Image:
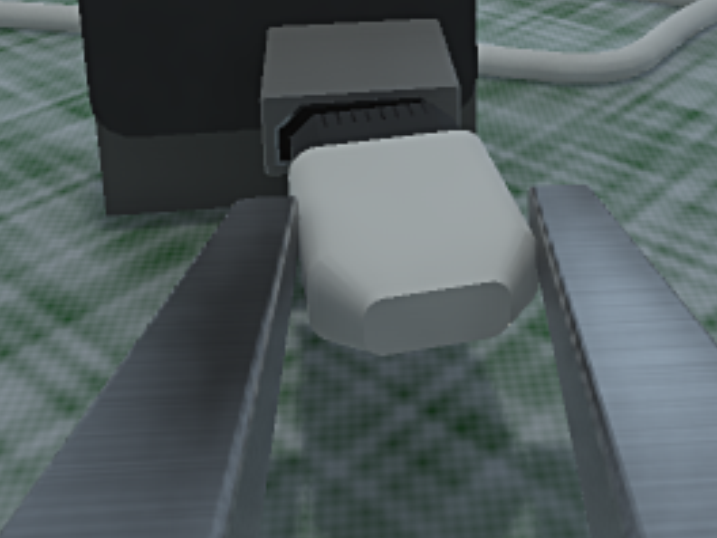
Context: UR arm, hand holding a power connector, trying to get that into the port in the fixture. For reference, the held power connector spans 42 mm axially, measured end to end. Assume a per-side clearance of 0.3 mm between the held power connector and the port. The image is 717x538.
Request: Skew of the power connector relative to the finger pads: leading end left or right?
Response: left

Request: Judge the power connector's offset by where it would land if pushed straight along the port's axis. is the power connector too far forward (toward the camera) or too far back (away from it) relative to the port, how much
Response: too far forward, 1 mm

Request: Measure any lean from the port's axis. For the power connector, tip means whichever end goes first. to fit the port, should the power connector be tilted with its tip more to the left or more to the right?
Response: right
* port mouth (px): [362, 130]
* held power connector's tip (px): [373, 132]
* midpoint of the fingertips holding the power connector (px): [414, 212]
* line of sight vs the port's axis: 27 degrees
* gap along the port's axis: 0.002 m
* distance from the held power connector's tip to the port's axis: 0.002 m
